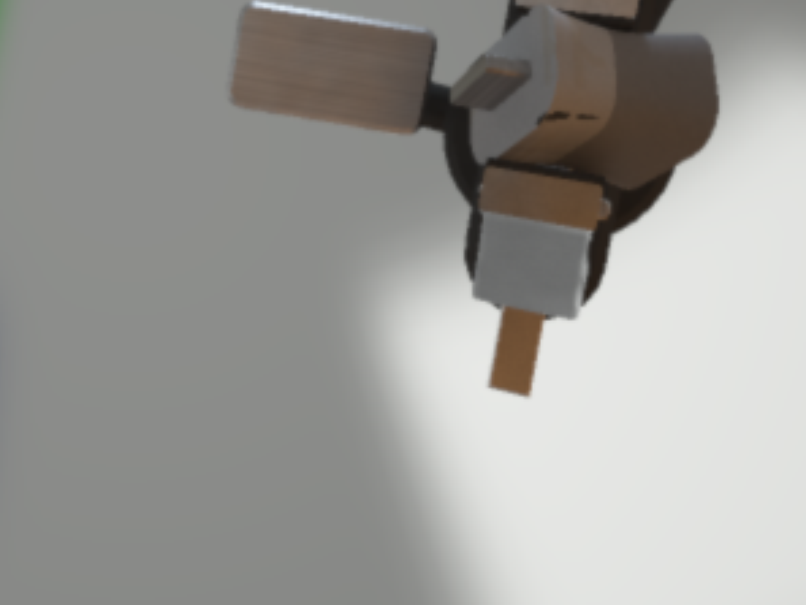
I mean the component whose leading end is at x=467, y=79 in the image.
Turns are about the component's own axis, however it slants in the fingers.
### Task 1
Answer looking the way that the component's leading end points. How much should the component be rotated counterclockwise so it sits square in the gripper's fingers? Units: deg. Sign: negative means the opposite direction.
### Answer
25
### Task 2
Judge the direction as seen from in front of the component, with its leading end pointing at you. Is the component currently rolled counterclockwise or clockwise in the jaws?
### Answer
counterclockwise
